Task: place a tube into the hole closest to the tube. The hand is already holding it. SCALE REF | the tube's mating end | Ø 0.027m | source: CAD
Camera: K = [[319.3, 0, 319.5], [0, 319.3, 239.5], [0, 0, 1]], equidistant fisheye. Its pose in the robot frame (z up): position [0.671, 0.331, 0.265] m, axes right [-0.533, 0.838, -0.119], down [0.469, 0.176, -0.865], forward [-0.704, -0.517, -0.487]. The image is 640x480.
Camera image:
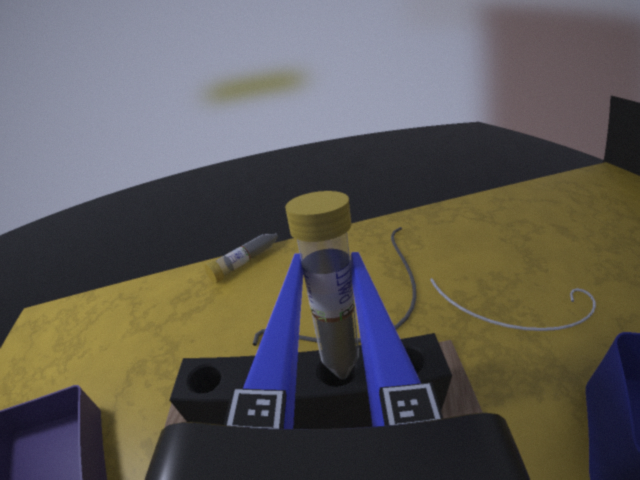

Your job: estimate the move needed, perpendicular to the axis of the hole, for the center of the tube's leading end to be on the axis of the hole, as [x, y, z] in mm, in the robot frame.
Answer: [-3.3, -7.1, 0.0]
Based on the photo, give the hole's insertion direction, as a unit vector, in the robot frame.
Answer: [0.00, 0.00, -1.00]
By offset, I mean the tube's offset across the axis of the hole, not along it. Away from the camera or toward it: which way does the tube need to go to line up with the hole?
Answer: away
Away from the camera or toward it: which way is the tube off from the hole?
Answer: toward
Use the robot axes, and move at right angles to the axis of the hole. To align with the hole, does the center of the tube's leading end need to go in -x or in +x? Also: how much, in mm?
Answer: 3 mm -x
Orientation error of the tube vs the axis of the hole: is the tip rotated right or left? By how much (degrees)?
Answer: 1° right
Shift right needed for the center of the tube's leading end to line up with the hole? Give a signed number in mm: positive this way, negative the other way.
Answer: -4
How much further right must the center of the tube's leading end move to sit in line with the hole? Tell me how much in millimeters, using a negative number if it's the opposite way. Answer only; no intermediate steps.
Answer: -4
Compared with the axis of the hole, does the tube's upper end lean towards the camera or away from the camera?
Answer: away
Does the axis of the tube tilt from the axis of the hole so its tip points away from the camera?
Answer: no
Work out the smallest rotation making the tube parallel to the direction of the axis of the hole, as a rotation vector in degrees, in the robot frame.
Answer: [-2, 1, 0]
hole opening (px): (337, 370)
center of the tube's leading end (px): (342, 375)
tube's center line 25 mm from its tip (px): (339, 354)
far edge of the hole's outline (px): (335, 356)
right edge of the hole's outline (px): (355, 367)
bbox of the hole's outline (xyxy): [318, 356, 355, 385]
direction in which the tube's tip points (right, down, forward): [0.14, 0.88, 0.45]
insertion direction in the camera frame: [0.12, 0.87, 0.49]
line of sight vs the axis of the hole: 37°
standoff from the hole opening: 1 mm
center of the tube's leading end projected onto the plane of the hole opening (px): (343, 376)
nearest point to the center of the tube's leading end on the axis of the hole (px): (336, 369)
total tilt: 2°
